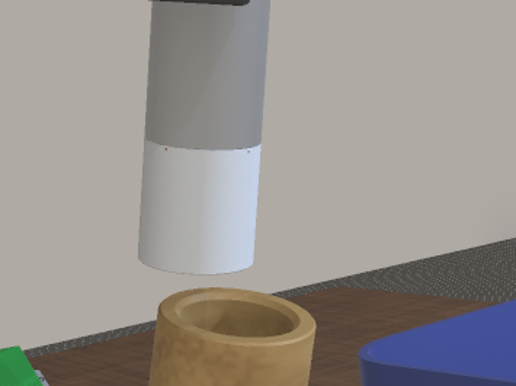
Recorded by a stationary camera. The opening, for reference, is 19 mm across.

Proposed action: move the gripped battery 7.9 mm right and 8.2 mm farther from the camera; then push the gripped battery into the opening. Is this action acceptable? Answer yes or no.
No. Swing the gripped battery's back end 4 degrees right and 3 degrees closer to the camera, pivoting on its tip. Then make that move, and guide it straight in.
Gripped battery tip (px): (195, 260)
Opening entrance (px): (237, 313)
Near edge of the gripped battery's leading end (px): (192, 276)
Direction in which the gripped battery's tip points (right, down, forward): [-0.07, 0.99, 0.13]
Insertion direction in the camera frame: [-0.14, 0.98, 0.17]
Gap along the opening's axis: 11.0 mm
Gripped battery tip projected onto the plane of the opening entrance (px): (187, 325)
